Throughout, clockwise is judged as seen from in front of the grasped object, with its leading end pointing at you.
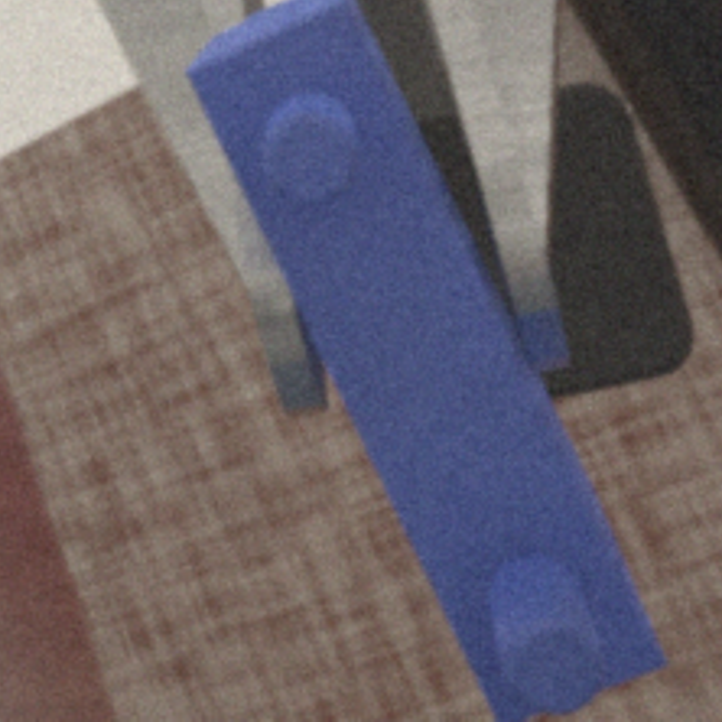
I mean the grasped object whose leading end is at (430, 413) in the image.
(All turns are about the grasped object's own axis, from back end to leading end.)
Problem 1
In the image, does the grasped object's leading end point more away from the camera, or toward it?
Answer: toward
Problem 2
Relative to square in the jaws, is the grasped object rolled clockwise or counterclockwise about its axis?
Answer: counterclockwise
